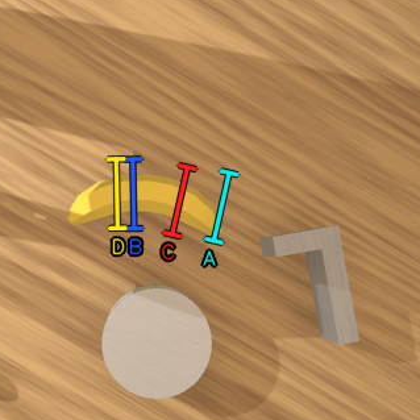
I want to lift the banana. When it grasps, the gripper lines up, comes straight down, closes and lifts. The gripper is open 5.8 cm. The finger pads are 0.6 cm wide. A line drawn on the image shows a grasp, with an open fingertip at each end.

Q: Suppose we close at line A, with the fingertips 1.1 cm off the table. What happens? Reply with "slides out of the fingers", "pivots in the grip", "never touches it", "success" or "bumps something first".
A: slides out of the fingers
